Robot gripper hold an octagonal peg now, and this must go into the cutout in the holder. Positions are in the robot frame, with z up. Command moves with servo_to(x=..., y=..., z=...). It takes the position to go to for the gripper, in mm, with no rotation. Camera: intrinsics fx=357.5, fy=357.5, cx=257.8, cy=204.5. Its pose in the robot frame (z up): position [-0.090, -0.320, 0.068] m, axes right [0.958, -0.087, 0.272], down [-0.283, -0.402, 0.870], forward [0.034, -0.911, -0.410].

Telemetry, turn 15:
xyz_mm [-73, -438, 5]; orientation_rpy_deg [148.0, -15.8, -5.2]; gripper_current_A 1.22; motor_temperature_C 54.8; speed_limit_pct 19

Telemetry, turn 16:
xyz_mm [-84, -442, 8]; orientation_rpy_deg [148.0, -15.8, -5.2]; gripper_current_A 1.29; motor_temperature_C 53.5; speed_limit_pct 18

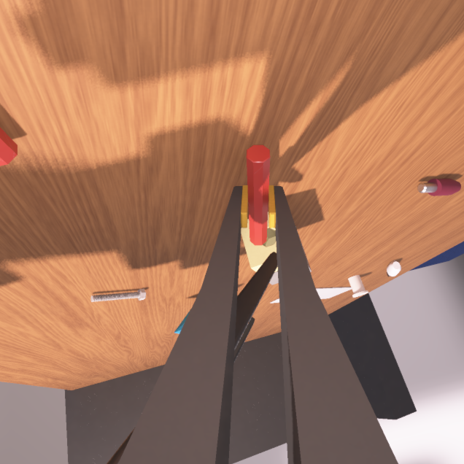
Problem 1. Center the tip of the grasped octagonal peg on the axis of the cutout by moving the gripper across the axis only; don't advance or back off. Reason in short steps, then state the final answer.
Now at [-84, -442, 8]
Move by [4, 1, 0]
x: -84 + 4 = -80
y: -442 + 1 = -441
z: 8 + 0 = 8
=> servo_to(x=-80, y=-441, z=8)

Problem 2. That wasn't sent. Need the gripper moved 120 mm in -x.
servo_to(x=-204, y=-442, z=8)

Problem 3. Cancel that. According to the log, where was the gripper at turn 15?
[-73, -438, 5]

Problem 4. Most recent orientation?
[148.0, -15.8, -5.2]
